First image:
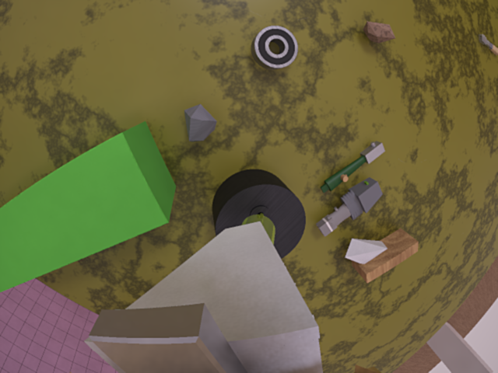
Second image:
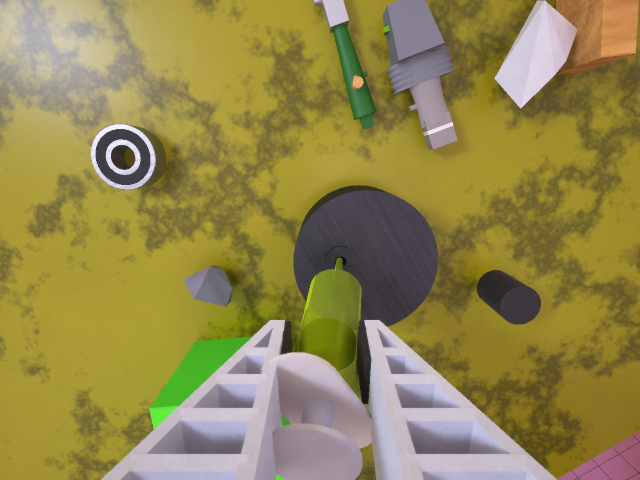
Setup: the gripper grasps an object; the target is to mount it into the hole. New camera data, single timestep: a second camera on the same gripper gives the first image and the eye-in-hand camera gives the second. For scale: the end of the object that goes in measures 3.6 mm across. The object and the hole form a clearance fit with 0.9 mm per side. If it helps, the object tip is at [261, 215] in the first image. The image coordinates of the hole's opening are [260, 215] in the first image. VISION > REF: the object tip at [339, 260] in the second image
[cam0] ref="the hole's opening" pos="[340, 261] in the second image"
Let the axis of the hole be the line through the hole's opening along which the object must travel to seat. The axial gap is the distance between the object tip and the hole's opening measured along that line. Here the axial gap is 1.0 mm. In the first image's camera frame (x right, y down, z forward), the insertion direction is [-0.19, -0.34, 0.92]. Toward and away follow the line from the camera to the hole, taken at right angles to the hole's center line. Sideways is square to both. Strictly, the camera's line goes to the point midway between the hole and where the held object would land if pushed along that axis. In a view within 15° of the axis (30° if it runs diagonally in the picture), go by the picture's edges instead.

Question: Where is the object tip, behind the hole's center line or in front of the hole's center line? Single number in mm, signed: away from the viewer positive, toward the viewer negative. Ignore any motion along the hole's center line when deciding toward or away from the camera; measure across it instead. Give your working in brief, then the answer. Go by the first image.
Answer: The first image: tip at [261, 215], hole at [260, 215]
The second image: tip at [339, 260], hole at [340, 261]
Let g be the gap along the axis, d the offset away from the first image's camera, and s the offset to the right in the first image
s ≈ 1.1 mm
In the first image it looks 0.2 mm out along the axis: 0.5 g + 0.87 d - 0.01 s = 0.2
In the second image it looks -0.3 mm across the axis (right is positive): 1.0 d + 0.02 s = -0.3
Solving: g = 1.0 mm, d = -0.3 mm
=> -0.3
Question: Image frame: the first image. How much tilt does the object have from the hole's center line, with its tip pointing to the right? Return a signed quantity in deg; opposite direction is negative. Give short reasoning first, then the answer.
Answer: Tip at [261, 215]
10 mm back along its center line: [260, 221]
If it were straight, that would be at [265, 221]
The difference has a component of 4.3 px to the left
At about 1.5 px/mm, that's 4.3 / 1.5 = 2.9 mm
Its tail end leans asin(2.9 / 10) = 17° that way, so its tip points to the right
=> 17
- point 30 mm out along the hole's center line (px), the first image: [271, 237]
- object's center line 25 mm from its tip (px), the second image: [335, 293]
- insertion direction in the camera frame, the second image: [0.00, -0.20, 0.98]
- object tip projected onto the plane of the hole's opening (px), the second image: [339, 259]
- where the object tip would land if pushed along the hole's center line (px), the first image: [261, 214]
